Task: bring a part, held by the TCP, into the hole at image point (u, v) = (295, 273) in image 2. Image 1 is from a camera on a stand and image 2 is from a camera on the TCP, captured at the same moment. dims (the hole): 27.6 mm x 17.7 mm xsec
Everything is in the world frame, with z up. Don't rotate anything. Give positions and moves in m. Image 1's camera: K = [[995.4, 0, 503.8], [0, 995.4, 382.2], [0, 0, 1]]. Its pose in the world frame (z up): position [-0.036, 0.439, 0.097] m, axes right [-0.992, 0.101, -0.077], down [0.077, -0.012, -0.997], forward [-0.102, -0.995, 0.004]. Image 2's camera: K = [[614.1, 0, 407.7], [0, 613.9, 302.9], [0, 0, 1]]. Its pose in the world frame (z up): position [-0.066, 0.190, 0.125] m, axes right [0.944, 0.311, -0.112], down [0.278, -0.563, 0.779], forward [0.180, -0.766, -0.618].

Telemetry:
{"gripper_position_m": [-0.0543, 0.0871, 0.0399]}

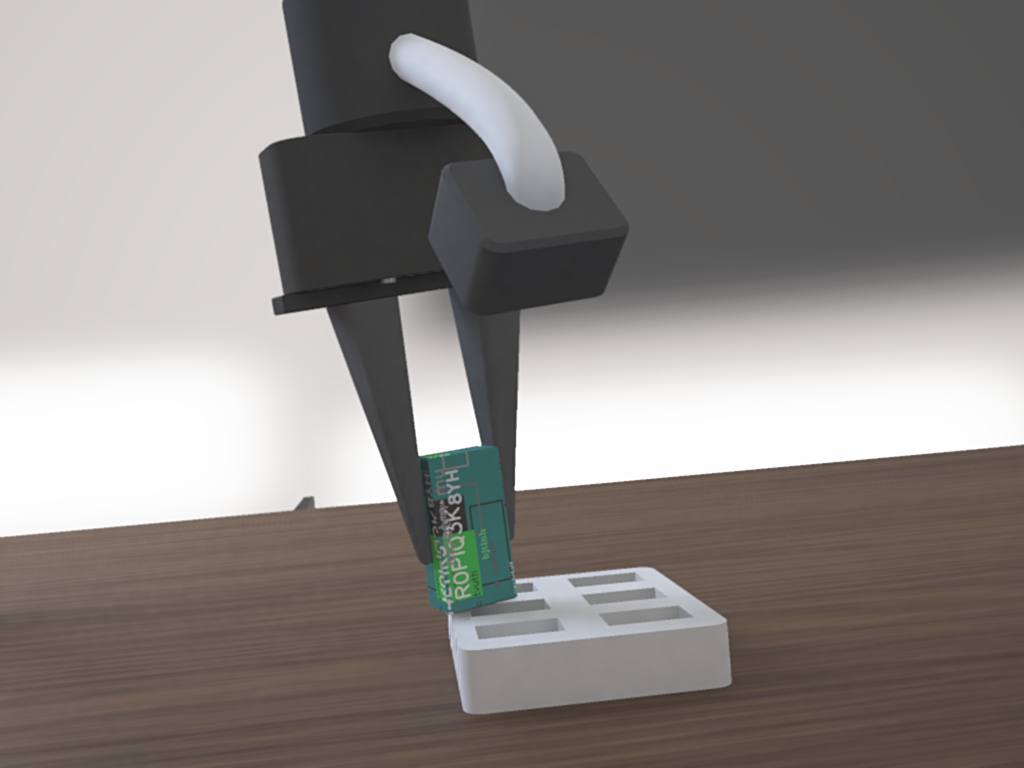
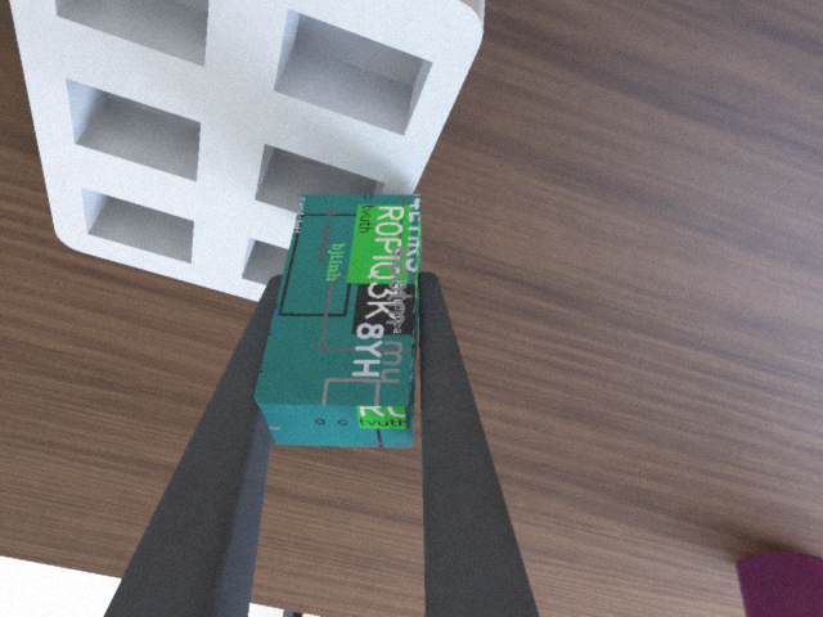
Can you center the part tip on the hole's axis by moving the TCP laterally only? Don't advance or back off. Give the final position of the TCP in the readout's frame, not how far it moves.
[-0.0664, 0.0572, 0.0399]
